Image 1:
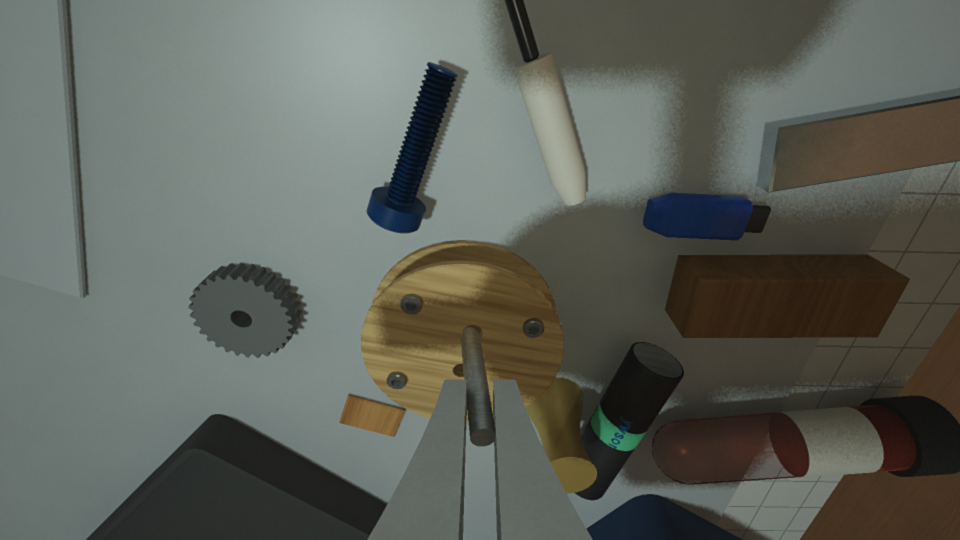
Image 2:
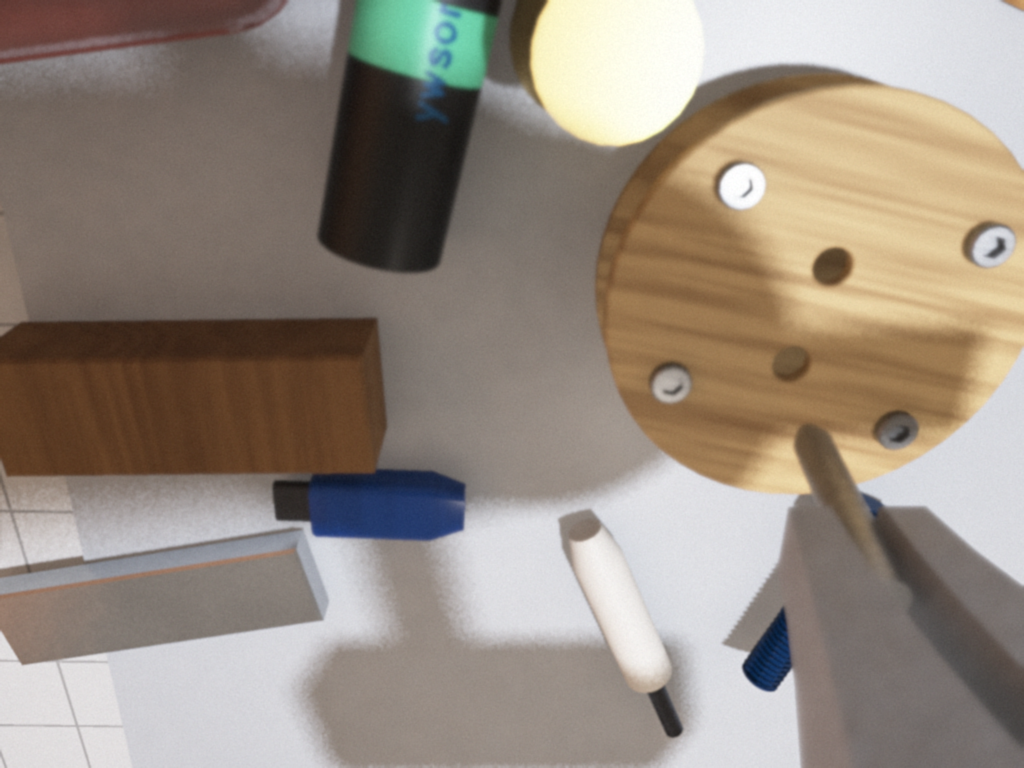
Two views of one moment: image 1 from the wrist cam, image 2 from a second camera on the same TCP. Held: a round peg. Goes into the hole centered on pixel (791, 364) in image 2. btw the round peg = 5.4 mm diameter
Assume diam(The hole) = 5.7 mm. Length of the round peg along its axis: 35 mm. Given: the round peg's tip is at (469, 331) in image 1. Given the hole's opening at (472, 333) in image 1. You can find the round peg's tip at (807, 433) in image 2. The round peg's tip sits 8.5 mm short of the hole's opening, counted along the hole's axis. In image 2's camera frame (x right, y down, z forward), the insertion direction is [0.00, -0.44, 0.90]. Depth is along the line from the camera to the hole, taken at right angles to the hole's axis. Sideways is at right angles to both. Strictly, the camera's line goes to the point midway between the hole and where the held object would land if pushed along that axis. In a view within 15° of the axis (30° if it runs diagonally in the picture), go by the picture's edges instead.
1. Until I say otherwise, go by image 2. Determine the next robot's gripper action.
Swing the round peg's back end 4 degrees right and 4 degrees to the far side, pivoting on its tip. Shift the round peg 3.7 mm right and 6.0 mm to the near side. Then push it straight in.
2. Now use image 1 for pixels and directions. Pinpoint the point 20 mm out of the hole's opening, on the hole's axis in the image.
(471, 380)
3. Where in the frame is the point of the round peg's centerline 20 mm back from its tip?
(476, 383)
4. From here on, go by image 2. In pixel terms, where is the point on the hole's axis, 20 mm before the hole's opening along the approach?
(840, 430)
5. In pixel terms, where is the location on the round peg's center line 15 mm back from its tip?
(834, 491)
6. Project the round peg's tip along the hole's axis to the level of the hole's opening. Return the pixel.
(789, 405)
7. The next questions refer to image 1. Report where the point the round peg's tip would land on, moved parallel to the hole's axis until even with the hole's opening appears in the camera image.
(470, 314)
